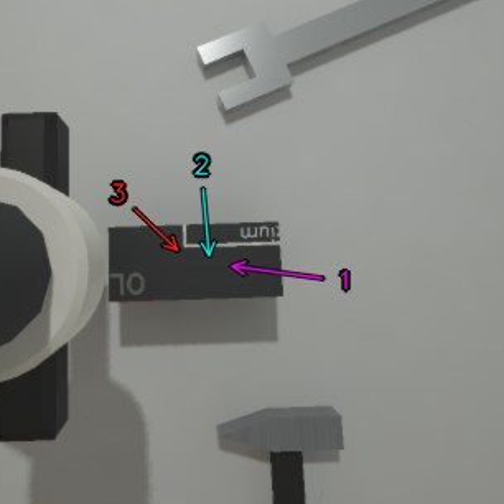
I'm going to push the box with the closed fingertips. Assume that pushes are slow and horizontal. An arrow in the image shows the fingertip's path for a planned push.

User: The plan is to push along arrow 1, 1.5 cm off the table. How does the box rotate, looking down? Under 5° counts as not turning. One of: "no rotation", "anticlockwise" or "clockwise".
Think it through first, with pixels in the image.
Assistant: The push goes from [322, 278] to [232, 266].
In the image, it goes mostly left.
The center of mass is at [193, 261].
The push's line passes through the center of mass.
Pushing left, through the center of mass, slides it with almost no turn.
Answer: no rotation
